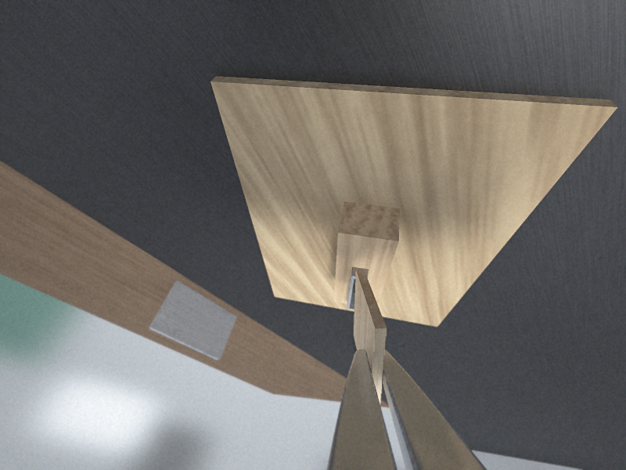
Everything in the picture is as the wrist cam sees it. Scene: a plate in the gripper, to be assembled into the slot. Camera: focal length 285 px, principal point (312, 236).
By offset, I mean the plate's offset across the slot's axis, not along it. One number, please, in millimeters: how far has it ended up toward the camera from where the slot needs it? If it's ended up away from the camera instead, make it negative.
+25 mm

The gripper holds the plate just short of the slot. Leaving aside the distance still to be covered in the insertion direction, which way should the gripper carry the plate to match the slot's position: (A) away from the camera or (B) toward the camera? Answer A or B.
A

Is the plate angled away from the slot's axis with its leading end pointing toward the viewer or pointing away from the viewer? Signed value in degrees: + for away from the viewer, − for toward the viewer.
32.7

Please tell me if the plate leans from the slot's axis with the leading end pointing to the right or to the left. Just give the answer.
Left
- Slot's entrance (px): (355, 295)
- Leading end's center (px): (358, 302)
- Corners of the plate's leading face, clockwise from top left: (355, 269), (363, 269), (360, 333), (353, 333)
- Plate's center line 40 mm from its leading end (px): (376, 366)
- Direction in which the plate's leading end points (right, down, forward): [0.00, -0.33, 0.94]
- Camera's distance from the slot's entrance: 17.1 cm
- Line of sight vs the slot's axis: 62.5°

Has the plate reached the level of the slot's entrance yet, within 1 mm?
No
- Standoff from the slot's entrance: 17 mm
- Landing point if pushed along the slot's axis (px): (362, 273)
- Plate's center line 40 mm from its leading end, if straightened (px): (347, 395)
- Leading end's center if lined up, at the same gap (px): (352, 322)
